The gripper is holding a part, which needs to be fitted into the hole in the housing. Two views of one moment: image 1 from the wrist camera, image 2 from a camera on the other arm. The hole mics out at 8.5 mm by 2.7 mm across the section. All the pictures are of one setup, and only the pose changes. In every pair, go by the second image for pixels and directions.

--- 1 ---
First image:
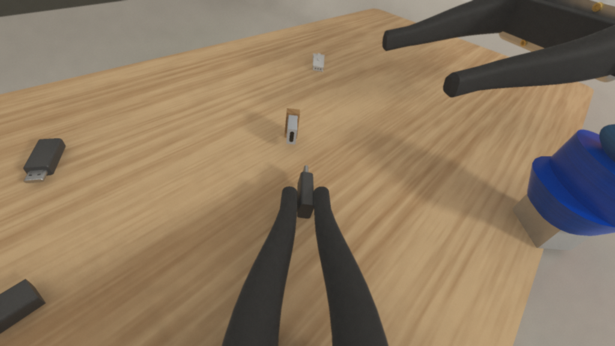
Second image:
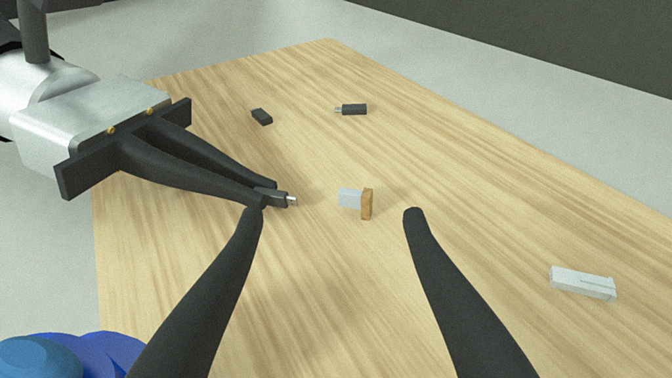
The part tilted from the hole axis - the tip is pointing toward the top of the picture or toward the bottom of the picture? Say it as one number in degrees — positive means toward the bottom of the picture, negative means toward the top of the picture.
0
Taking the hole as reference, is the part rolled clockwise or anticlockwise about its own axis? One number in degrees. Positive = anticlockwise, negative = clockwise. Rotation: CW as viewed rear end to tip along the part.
-6
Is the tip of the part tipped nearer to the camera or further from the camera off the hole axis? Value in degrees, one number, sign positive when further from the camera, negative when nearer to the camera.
0
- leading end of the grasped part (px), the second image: [297, 202]
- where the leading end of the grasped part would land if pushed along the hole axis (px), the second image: [335, 208]
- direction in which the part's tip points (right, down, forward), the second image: [0.95, 0.15, -0.26]

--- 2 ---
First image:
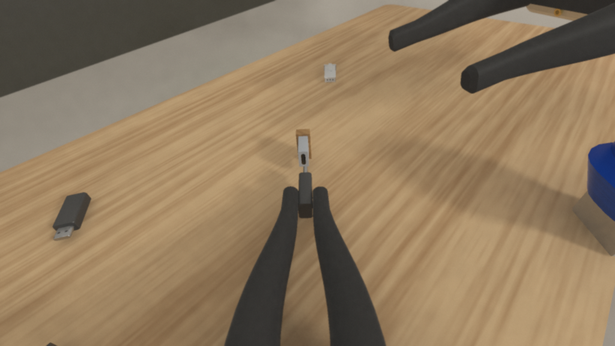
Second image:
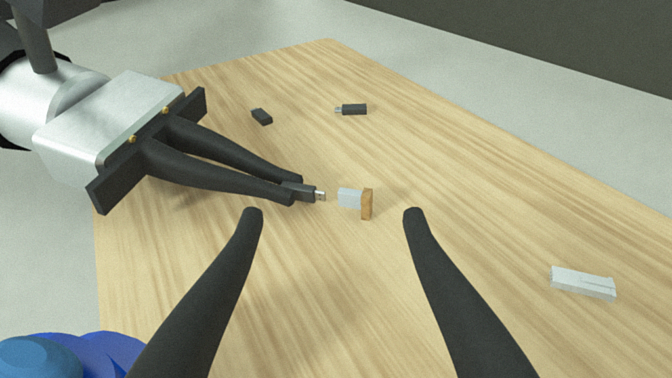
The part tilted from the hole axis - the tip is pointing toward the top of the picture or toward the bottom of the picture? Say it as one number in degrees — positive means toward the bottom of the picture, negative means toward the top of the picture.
0
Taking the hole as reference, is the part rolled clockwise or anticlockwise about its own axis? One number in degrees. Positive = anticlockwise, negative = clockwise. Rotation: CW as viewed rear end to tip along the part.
-1
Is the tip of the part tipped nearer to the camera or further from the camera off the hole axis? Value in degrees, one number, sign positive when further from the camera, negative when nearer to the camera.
0
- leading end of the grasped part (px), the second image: [325, 196]
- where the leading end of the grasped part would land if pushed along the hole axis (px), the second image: [338, 198]
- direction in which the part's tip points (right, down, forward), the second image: [0.95, 0.16, -0.25]

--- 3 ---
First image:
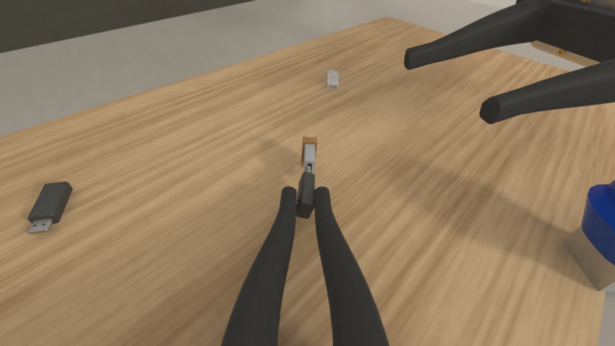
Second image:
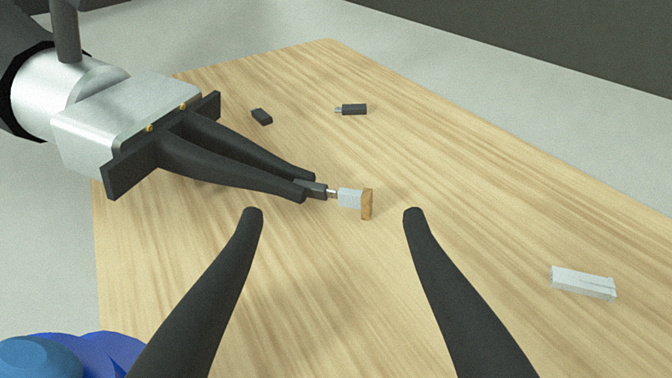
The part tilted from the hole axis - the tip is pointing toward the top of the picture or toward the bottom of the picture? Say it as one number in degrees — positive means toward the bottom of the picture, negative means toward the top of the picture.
2
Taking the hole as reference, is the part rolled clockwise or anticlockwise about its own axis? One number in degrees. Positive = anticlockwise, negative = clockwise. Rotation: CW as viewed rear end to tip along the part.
-13
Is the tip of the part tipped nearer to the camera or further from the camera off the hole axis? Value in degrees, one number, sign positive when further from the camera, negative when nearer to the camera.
-2
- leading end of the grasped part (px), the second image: [337, 194]
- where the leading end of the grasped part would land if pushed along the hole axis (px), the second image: [339, 195]
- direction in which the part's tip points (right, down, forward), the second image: [0.94, 0.18, -0.29]

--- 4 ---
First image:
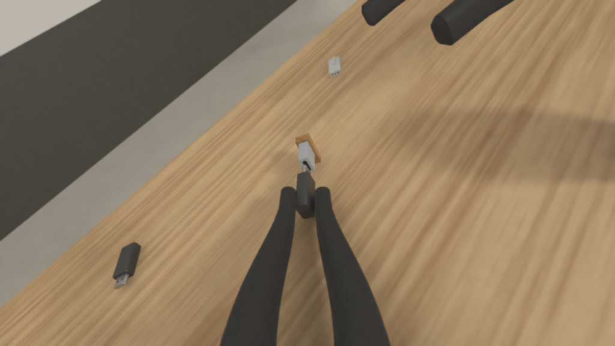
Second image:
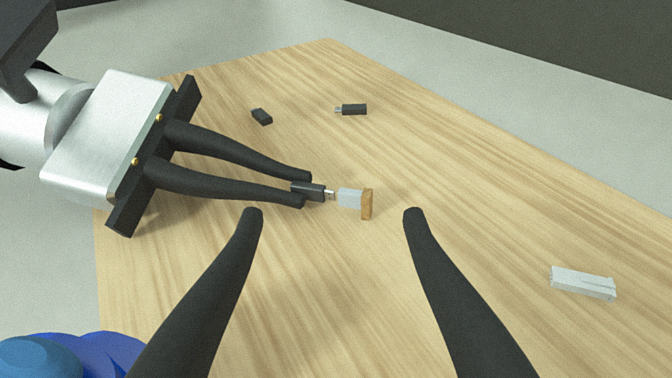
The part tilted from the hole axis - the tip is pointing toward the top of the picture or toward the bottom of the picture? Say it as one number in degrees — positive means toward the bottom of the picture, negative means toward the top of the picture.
0
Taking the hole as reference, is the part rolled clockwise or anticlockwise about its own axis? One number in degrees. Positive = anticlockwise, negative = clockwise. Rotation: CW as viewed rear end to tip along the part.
1
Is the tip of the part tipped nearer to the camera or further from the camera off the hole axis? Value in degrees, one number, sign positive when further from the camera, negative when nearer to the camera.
-3
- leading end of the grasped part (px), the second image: [334, 195]
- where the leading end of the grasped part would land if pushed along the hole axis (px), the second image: [339, 196]
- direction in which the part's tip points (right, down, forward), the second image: [0.94, 0.15, -0.32]

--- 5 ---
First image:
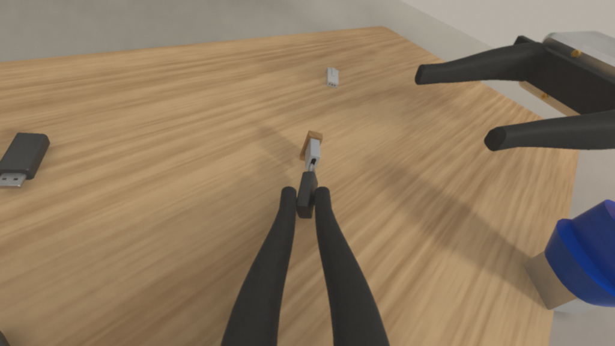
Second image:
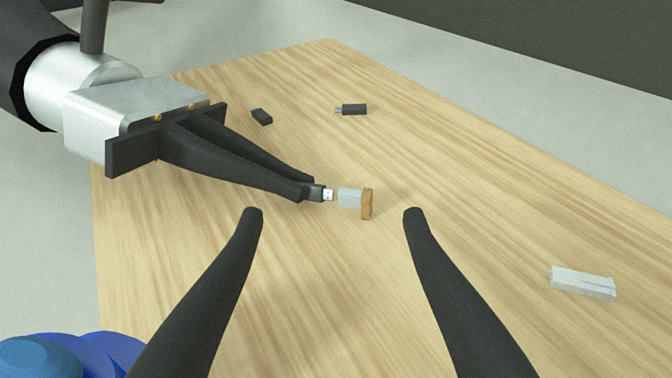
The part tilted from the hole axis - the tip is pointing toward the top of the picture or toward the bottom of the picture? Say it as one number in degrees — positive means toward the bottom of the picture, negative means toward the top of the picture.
0
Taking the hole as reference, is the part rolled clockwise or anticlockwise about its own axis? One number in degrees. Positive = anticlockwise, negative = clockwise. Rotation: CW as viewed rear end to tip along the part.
29
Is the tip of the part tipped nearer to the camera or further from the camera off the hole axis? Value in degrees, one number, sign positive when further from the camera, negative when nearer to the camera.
-10
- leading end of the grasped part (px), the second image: [333, 195]
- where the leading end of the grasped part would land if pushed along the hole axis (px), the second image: [339, 196]
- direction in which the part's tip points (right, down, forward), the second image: [0.89, 0.13, -0.43]
